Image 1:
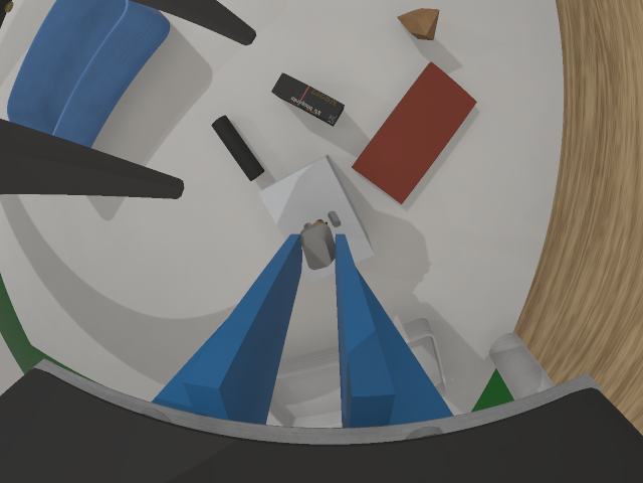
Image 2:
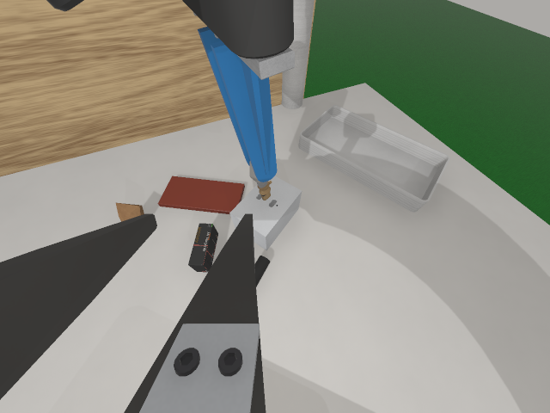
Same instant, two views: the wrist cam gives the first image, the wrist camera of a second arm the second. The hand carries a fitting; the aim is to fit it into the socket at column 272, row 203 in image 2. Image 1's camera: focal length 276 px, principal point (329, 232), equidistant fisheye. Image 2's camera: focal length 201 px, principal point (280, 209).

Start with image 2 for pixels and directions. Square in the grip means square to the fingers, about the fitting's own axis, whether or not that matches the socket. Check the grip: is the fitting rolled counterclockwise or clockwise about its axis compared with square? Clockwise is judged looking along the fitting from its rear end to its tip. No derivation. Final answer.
Counterclockwise
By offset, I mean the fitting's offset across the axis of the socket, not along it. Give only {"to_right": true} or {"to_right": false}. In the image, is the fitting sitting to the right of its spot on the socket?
{"to_right": false}
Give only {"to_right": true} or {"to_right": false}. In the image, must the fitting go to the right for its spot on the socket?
{"to_right": true}
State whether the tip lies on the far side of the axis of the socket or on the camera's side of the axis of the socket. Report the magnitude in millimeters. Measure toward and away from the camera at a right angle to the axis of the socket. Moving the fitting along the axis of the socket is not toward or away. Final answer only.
Far side, 5.3 mm
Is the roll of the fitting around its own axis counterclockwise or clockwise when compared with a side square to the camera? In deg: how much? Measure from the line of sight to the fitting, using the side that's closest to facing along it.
Hard to tell from this view: probably between 18° counterclockwise and 48° counterclockwise. I'd look again from closer, or from another side.
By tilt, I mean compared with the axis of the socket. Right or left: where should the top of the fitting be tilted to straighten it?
right
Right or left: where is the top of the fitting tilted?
left
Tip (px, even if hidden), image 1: (321, 227)
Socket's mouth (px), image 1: (310, 231)
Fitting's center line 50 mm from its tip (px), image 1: (318, 248)
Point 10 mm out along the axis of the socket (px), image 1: (308, 235)
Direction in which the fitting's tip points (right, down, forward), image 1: [0.00, -0.22, 0.98]
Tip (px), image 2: (266, 197)
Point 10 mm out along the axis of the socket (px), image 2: (272, 198)
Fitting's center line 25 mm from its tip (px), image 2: (263, 184)
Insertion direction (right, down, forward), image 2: [-0.03, 0.52, 0.85]
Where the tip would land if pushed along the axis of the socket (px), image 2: (266, 199)
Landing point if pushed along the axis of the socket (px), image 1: (321, 225)
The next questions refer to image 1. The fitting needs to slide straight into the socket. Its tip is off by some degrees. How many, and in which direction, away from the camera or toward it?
6 degrees, away from the camera.
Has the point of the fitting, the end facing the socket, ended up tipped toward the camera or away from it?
Away from it
